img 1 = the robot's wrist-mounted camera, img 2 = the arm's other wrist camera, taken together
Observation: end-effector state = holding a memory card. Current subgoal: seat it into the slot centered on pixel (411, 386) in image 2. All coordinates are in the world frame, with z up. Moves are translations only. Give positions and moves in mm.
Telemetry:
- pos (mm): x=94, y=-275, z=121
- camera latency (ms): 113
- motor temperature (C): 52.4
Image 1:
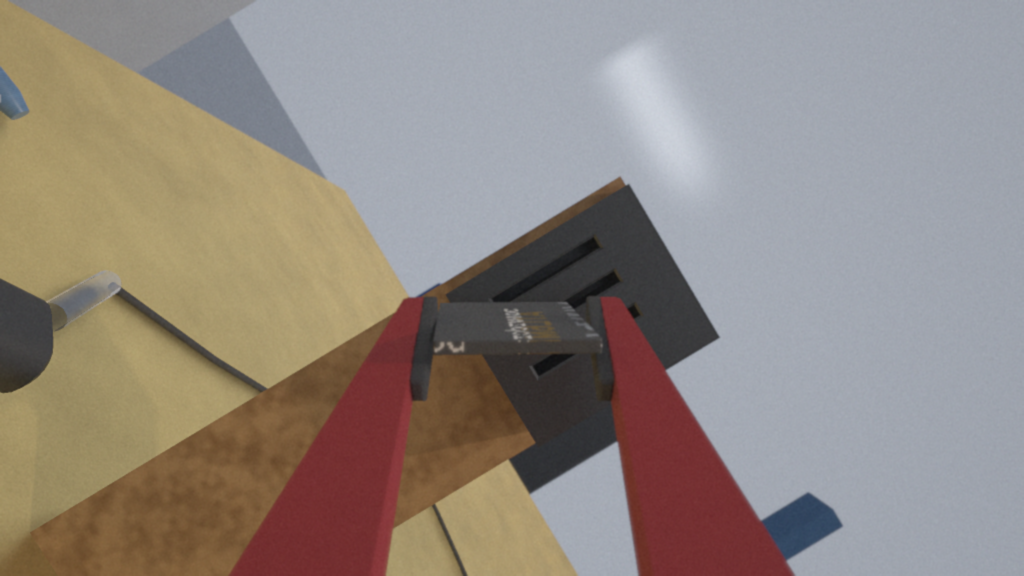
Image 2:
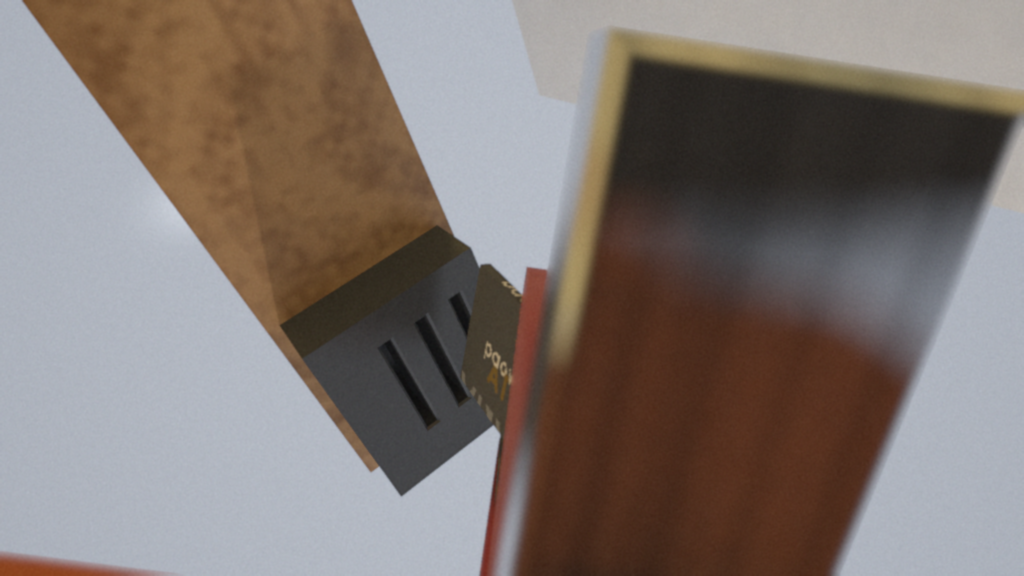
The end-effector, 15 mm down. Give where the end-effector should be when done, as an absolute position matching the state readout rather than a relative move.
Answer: x=94, y=-275, z=106
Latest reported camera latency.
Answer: 113 ms
